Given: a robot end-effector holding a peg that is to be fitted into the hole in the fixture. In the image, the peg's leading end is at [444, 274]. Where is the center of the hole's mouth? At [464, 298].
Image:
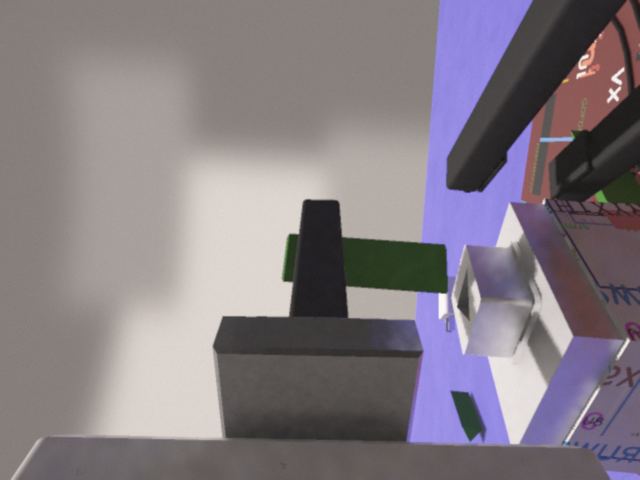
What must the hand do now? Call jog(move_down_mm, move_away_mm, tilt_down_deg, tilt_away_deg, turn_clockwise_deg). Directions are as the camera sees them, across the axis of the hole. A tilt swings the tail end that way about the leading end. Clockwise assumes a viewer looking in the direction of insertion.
jog(7.4, -3.9, 0, 1, 1)
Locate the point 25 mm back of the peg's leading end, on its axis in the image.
[369, 268]
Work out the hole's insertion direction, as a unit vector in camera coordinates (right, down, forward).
[1.00, 0.07, -0.07]
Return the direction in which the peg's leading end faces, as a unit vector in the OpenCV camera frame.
[1.00, 0.07, -0.05]
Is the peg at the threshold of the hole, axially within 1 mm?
no
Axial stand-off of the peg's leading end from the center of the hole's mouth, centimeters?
0.59 cm
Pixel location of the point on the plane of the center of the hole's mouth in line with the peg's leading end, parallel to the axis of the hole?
[462, 275]
